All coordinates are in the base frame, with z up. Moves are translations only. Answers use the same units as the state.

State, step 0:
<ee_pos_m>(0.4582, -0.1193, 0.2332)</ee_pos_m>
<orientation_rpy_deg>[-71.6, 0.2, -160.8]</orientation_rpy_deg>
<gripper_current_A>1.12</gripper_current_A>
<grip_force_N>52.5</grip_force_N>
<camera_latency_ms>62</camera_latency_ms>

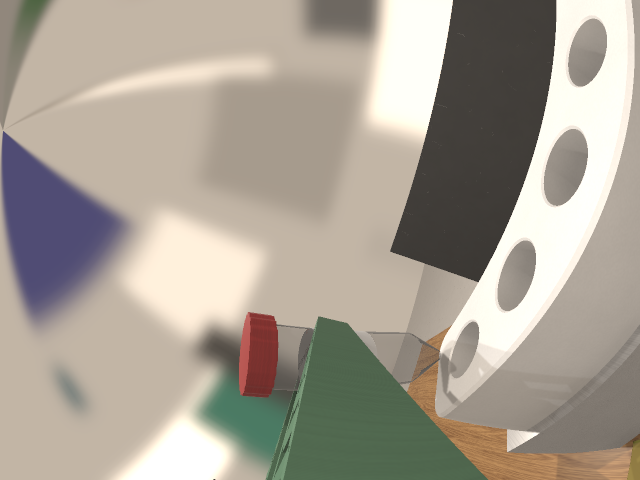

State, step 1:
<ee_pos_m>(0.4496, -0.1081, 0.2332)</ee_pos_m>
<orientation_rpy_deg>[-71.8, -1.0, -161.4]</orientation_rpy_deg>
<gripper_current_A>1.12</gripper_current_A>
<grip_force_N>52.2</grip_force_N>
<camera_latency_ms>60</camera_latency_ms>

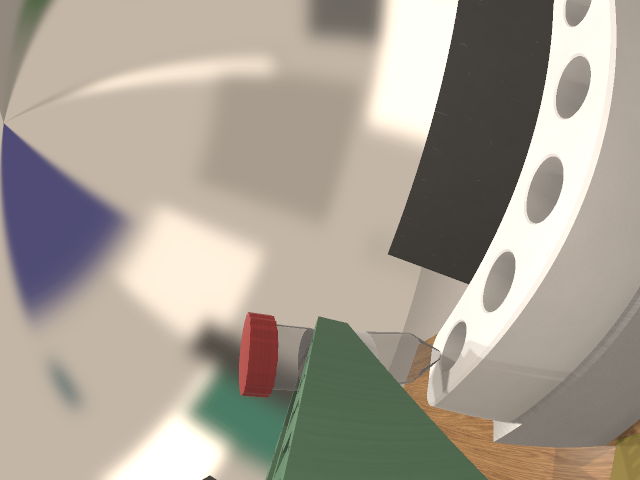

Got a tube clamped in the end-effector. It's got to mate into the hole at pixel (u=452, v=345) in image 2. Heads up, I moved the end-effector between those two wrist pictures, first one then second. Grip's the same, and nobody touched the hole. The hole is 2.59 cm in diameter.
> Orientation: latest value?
[-71.8, -1.0, -161.4]

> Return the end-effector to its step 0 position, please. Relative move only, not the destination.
(0.0086, -0.0112, 0.0000)
